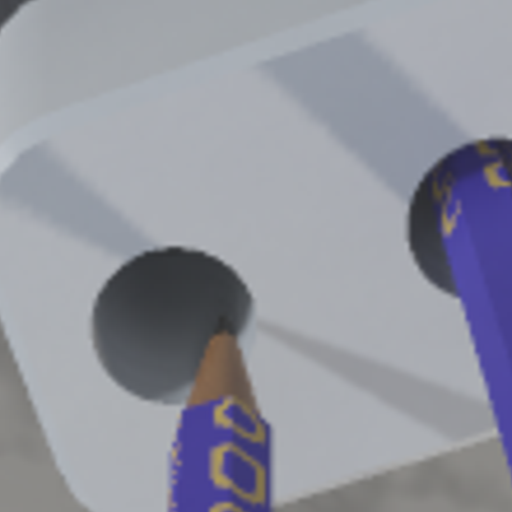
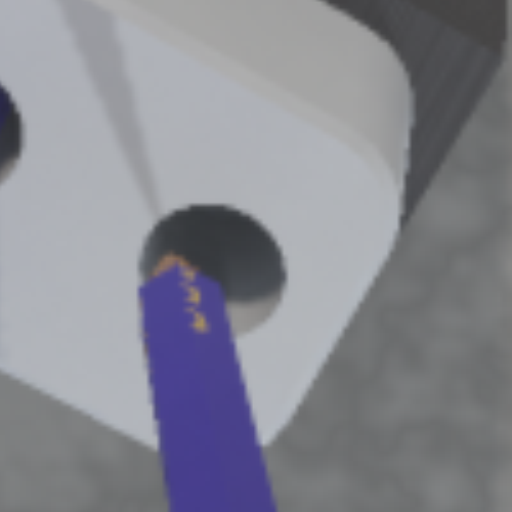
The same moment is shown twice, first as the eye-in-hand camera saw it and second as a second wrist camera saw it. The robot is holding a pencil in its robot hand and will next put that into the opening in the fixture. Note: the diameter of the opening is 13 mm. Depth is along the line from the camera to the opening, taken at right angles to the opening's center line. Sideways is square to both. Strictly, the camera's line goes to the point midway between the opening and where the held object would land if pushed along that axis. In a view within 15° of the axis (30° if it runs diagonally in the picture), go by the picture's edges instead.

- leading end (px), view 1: (224, 317)
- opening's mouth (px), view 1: (173, 327)
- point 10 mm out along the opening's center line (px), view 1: (177, 379)
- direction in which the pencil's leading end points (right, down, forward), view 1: [0.05, -0.70, 0.71]
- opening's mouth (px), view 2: (212, 272)
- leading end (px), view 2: (169, 254)
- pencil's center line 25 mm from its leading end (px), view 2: (186, 337)
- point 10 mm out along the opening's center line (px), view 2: (202, 311)
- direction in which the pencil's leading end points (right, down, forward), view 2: [-0.28, -0.39, 0.88]
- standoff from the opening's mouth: 1.3 mm
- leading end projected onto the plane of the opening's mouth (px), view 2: (171, 249)
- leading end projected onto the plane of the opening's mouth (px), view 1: (224, 310)

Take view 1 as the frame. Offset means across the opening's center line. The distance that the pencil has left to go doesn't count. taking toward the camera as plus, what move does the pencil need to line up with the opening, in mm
-1.0 mm

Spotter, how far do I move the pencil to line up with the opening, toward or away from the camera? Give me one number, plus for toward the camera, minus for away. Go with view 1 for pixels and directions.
-1.0 mm

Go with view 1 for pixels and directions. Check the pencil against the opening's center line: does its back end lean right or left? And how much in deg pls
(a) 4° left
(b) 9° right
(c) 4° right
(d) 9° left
a

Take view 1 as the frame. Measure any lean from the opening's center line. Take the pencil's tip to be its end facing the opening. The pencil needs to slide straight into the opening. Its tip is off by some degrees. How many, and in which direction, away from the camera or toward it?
9 degrees, toward the camera.

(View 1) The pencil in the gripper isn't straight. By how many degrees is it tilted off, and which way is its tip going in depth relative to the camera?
9°, tip toward the camera
